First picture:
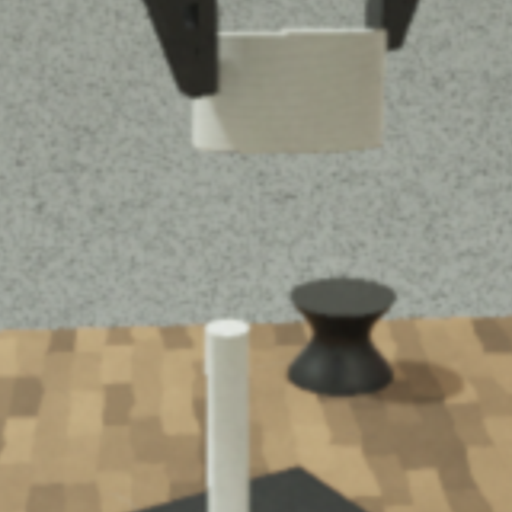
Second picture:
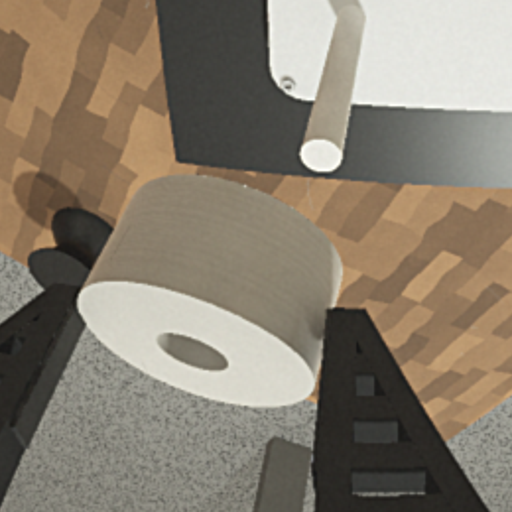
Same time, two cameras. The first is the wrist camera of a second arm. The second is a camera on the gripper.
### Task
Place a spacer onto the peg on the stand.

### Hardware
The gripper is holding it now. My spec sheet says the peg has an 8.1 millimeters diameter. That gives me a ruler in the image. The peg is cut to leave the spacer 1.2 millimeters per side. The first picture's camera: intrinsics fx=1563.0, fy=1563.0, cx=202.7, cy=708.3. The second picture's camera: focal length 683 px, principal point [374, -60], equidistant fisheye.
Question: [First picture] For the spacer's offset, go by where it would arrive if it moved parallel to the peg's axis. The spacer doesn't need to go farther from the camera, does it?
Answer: Yes, it does.
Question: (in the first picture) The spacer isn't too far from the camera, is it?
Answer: No, it isn't.
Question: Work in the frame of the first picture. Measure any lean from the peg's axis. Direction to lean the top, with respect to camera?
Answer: Toward the camera.
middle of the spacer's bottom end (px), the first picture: [288, 146]
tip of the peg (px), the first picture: [227, 327]
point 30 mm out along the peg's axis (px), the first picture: [226, 171]
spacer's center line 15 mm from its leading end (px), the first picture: [289, 56]
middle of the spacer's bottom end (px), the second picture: [233, 248]
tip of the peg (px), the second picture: [320, 155]
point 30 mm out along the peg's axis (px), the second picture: [296, 264]
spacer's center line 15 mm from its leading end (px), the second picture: [201, 329]
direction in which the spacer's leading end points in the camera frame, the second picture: [0.17, -0.48, 0.86]
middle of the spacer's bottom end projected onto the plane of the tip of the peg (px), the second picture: [275, 122]
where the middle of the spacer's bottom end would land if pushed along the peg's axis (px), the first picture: [285, 330]
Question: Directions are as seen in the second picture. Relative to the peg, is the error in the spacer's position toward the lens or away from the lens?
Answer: Toward the lens
